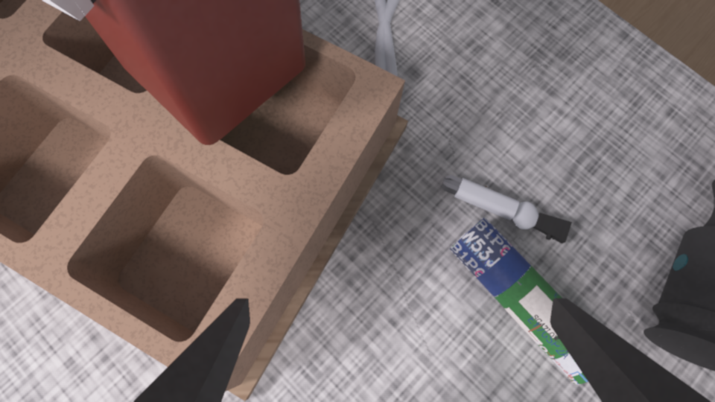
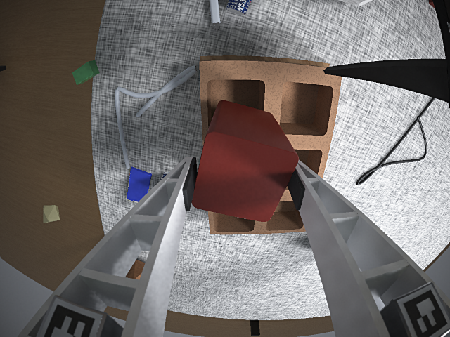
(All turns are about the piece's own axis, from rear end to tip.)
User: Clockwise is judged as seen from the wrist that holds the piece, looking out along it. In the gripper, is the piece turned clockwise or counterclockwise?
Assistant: clockwise

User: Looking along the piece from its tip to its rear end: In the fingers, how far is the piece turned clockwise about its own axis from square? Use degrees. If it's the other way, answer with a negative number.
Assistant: -15

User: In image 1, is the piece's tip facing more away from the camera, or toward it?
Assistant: away

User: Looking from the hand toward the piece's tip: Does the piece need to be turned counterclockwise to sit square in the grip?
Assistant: yes
